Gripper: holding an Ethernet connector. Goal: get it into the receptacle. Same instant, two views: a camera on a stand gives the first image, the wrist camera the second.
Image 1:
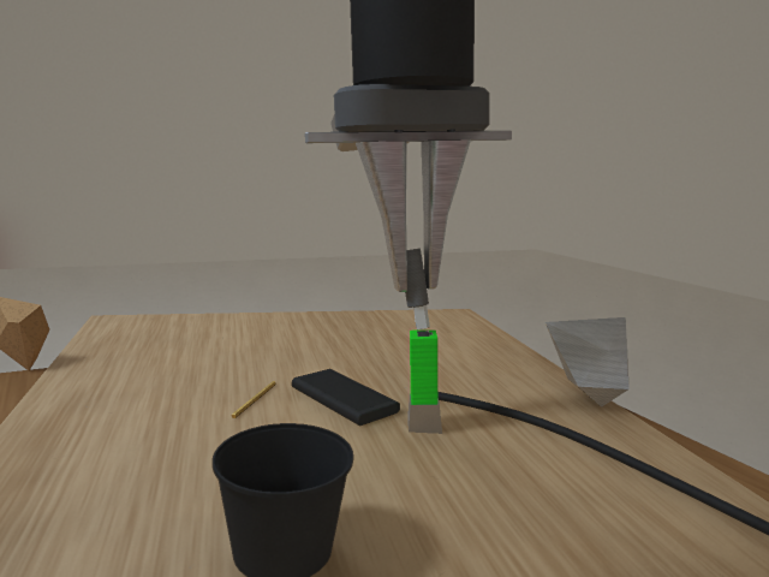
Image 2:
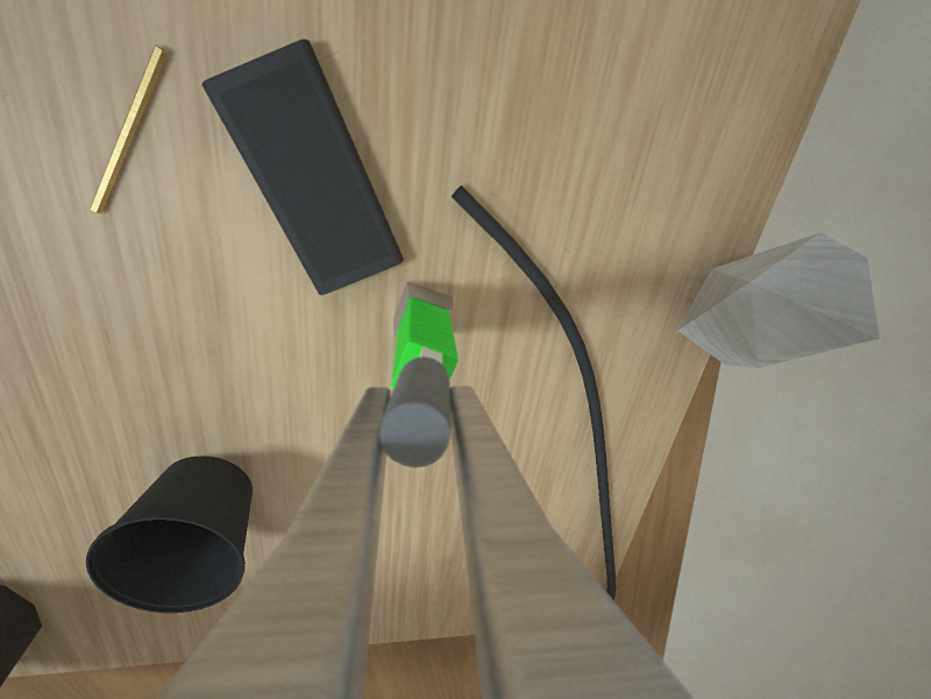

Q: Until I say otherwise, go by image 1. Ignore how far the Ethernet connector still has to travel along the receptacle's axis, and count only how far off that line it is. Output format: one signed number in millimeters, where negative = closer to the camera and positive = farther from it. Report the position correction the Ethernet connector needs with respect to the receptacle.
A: -3.9
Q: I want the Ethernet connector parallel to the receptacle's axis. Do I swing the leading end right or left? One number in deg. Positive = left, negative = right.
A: 8
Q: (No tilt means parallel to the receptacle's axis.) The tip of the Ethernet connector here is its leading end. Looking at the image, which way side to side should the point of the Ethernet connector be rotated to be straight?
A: Left
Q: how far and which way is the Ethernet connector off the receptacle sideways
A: 1.1 mm left
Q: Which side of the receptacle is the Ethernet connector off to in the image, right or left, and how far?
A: Left, 1.1 mm
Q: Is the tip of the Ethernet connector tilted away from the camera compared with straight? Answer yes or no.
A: no
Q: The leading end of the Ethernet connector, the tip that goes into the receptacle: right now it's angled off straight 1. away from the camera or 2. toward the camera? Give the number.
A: 2
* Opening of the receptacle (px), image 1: (423, 333)
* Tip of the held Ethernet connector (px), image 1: (421, 328)
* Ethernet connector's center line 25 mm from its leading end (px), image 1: (415, 290)
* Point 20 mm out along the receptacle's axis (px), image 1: (423, 304)
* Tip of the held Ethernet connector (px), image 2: (426, 366)
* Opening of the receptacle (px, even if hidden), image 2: (424, 373)
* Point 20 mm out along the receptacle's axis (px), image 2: (425, 406)
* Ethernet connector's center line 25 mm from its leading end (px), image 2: (422, 392)
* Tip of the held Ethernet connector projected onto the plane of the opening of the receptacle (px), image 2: (426, 362)
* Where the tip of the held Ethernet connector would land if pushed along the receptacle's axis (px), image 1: (421, 332)
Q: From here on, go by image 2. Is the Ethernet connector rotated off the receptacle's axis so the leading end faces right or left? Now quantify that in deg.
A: 3° right
